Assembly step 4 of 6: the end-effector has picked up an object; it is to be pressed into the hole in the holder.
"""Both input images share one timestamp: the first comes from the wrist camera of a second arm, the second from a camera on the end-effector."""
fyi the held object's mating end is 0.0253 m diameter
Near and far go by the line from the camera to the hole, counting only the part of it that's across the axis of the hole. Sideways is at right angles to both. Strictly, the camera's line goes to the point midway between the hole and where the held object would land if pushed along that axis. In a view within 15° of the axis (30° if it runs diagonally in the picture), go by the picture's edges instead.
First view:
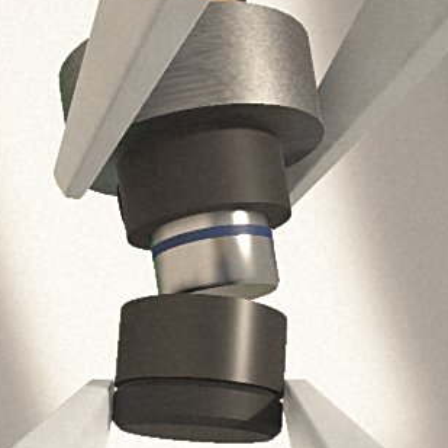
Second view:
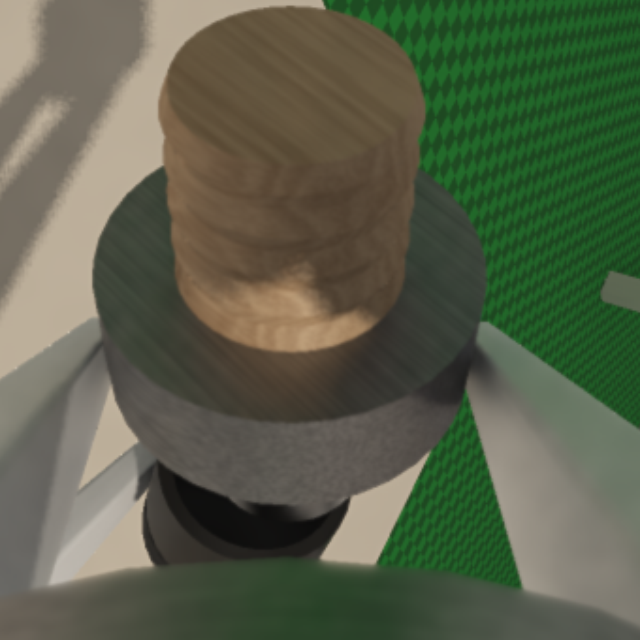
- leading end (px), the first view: [220, 297]
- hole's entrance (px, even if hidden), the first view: [203, 316]
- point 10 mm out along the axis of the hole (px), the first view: [207, 268]
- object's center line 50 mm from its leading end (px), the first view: [183, 62]
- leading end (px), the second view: [288, 459]
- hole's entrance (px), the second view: [256, 471]
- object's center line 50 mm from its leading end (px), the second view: [290, 254]
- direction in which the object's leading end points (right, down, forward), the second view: [-0.01, 0.63, 0.78]
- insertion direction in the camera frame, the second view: [-0.24, 0.55, 0.80]
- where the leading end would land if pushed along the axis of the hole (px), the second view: [281, 472]
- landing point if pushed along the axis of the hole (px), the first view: [218, 321]
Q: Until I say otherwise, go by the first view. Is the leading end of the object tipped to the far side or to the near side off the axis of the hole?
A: far side
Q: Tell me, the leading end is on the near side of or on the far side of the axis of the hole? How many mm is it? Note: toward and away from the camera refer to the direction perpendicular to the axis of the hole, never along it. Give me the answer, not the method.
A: far side, 3.0 mm
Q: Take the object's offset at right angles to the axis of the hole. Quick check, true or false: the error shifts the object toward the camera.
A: False
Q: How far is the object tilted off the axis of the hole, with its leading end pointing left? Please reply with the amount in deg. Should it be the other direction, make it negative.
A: -12.6
